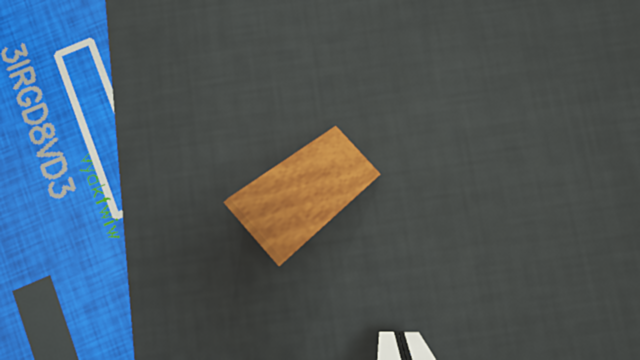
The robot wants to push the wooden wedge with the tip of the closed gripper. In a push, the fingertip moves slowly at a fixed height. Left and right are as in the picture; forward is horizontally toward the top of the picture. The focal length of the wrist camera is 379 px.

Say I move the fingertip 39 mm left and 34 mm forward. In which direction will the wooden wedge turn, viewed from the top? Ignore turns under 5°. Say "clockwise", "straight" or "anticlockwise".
clockwise

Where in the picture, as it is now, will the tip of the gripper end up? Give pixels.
(279, 246)

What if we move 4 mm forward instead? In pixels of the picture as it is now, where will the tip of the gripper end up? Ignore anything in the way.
(396, 336)
